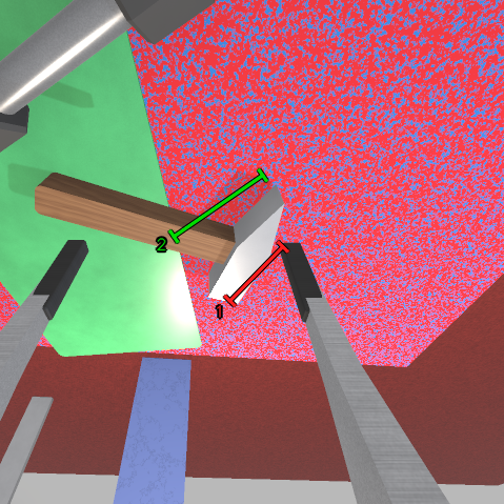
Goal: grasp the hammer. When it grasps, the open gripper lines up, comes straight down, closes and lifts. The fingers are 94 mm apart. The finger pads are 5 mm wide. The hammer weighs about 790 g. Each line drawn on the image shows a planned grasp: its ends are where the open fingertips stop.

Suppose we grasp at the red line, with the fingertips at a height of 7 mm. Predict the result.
The fingers miss it, and close on air.
